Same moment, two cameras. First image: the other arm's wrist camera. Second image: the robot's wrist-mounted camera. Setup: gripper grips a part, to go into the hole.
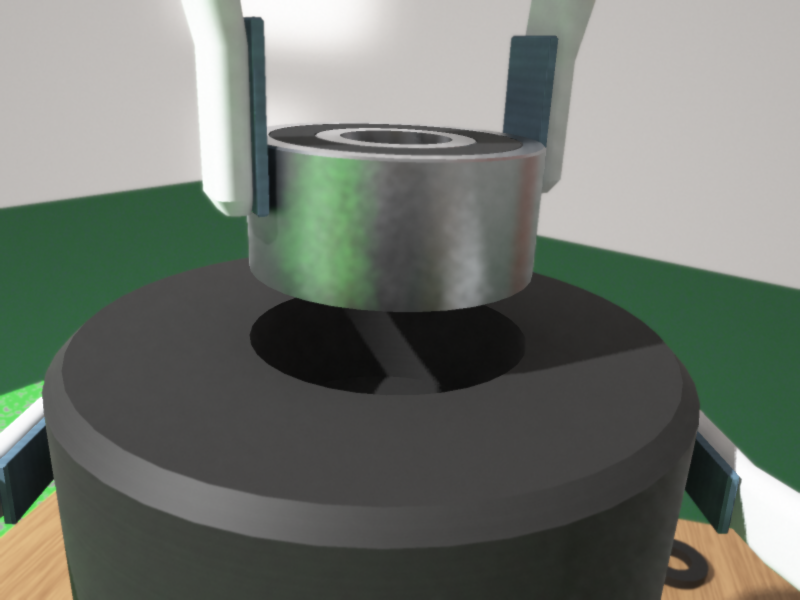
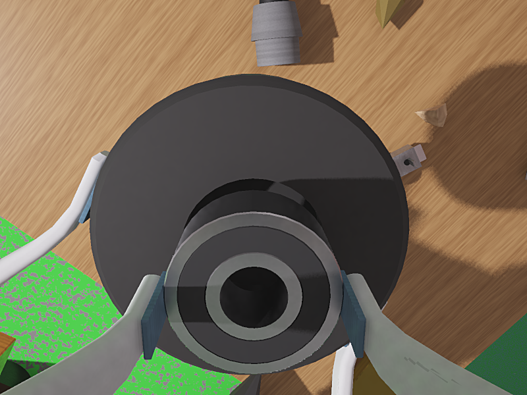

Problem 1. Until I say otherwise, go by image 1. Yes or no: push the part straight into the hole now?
Yes. It's lined up and straight, so guide it straight in.
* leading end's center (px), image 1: (391, 262)
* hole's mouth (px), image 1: (388, 330)
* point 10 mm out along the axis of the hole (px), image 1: (391, 264)
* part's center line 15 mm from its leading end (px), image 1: (395, 152)
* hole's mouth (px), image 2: (253, 248)
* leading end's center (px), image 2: (253, 264)
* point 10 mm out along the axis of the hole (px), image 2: (253, 264)
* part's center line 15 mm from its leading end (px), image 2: (253, 293)
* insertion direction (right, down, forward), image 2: [-0.02, -0.28, 0.96]
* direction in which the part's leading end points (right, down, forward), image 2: [-0.02, -0.28, 0.96]
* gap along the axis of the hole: 10.3 mm
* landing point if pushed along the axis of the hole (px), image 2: (253, 248)
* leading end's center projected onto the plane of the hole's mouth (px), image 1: (388, 330)
